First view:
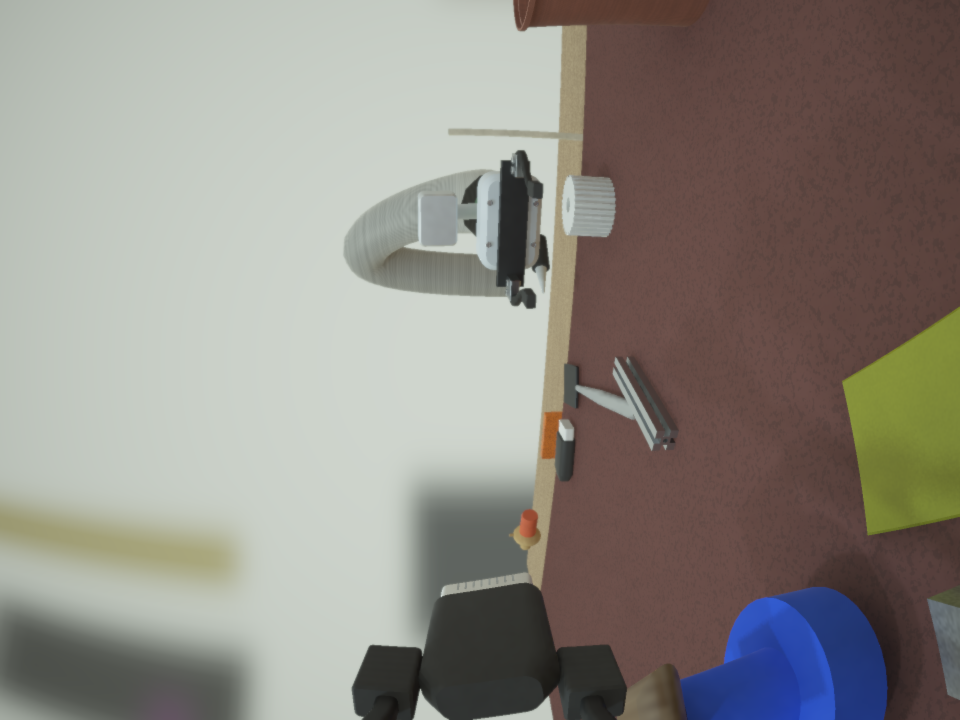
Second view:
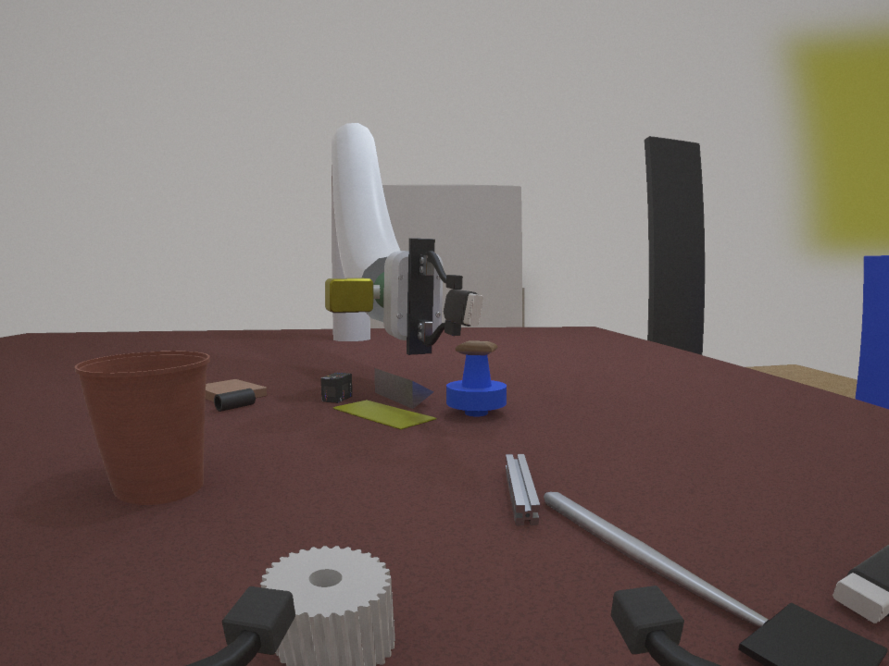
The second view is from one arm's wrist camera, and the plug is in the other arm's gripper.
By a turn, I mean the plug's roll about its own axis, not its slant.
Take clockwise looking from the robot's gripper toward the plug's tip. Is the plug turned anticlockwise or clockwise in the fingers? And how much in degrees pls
10° anticlockwise
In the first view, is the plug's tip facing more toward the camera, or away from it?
away
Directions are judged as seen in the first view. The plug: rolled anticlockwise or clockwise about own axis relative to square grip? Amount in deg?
10° anticlockwise
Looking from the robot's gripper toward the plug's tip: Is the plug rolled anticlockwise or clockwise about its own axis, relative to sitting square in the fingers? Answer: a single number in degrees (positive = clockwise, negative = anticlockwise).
-10
